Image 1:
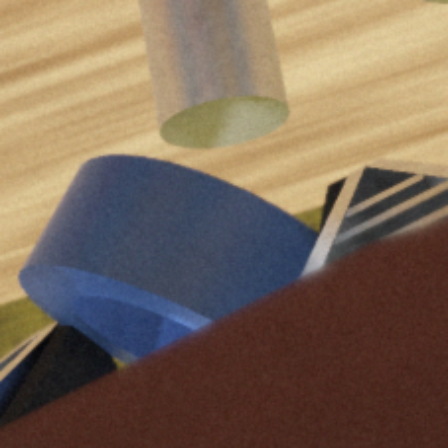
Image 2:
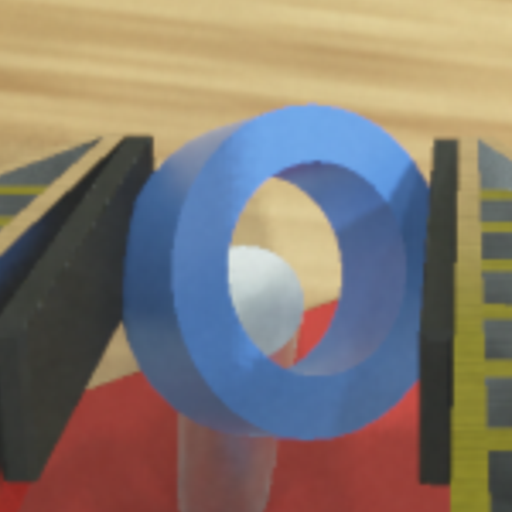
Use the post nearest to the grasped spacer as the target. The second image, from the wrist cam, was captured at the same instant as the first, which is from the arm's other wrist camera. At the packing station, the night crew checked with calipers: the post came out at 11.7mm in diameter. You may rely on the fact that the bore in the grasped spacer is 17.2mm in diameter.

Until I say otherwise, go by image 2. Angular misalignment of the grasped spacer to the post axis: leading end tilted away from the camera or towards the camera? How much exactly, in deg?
Away, 19°
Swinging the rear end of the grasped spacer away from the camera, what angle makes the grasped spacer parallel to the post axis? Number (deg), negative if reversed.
19
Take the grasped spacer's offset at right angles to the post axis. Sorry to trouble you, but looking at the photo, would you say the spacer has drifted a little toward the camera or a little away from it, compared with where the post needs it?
toward
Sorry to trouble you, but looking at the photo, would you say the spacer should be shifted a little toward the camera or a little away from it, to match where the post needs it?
away
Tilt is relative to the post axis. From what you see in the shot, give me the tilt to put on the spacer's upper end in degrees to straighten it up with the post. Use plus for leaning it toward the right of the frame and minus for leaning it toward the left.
-29°
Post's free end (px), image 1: [225, 123]
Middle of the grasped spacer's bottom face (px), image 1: [222, 238]
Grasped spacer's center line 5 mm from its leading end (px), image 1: [197, 291]
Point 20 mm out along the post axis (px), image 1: [265, 342]
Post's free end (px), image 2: [242, 302]
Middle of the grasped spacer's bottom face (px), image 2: [259, 273]
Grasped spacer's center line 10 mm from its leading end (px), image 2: [321, 266]
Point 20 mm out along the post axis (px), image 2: [252, 201]
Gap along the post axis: 10.9 mm
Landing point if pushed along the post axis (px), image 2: [253, 324]
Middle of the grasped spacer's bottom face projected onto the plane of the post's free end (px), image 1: [202, 121]
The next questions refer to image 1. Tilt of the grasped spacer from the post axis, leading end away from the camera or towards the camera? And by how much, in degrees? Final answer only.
Away, 6°
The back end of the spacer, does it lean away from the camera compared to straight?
No
